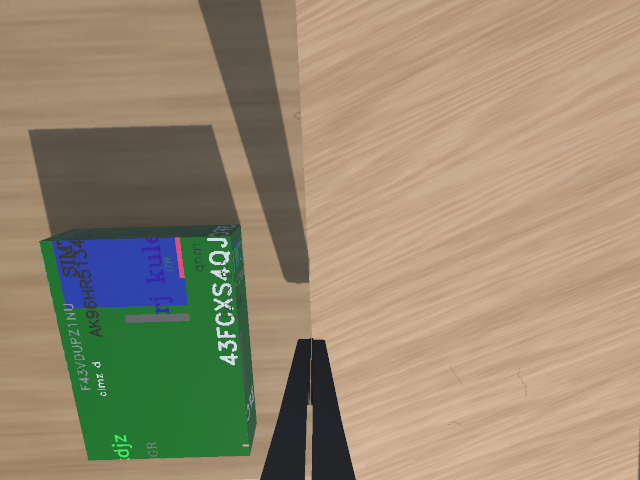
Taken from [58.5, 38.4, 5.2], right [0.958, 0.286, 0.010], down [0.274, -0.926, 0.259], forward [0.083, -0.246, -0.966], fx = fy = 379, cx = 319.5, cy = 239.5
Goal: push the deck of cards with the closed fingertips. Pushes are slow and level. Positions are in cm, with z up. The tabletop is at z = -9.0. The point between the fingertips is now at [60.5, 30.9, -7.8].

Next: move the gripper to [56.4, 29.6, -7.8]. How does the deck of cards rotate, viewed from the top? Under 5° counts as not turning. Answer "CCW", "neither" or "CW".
neither

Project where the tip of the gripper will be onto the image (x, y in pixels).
[197, 347]
